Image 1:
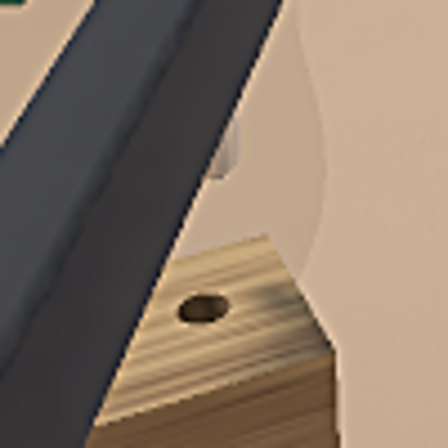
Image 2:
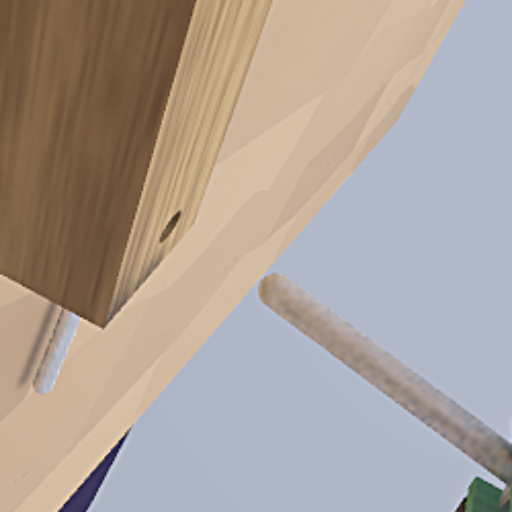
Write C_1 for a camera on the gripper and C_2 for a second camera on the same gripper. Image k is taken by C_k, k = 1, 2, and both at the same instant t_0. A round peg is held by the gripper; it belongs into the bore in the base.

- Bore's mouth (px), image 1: [203, 308]
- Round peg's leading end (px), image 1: [215, 173]
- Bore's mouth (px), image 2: [170, 226]
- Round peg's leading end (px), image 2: [262, 280]
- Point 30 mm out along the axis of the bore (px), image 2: [401, 356]
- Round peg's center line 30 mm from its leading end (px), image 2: [468, 434]
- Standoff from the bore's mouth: 11.6 mm
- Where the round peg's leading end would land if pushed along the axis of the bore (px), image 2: [172, 230]
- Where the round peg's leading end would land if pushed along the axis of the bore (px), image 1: [222, 294]

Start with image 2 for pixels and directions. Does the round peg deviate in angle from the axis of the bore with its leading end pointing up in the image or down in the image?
Up

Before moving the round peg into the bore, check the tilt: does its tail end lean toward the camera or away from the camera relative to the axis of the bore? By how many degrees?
Toward, 8 degrees
